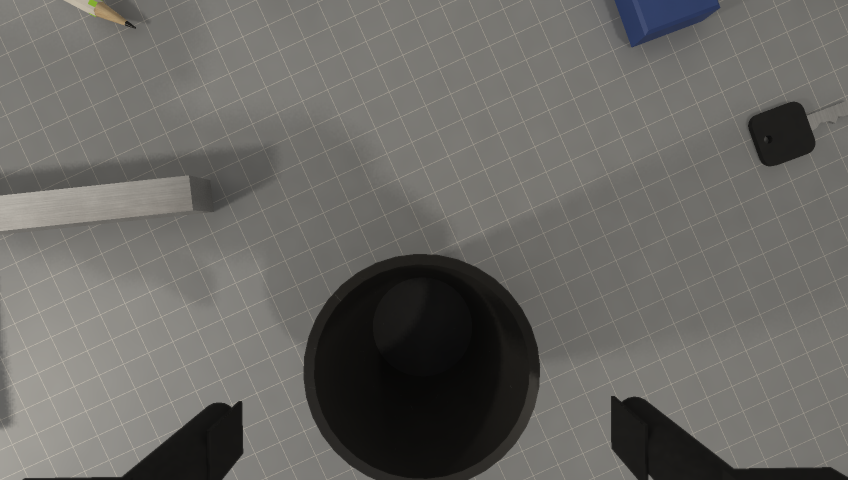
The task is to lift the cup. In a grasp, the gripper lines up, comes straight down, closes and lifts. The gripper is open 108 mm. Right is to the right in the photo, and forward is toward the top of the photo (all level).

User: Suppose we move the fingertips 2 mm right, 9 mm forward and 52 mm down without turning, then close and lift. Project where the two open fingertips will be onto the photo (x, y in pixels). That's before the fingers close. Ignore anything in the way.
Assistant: [293, 354] and [569, 350]

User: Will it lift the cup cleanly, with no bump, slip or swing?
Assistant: Yes.

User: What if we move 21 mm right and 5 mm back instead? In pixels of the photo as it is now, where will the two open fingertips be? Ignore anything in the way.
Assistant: [315, 442] and [682, 437]

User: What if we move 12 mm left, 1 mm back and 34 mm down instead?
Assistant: [241, 393] and [542, 389]
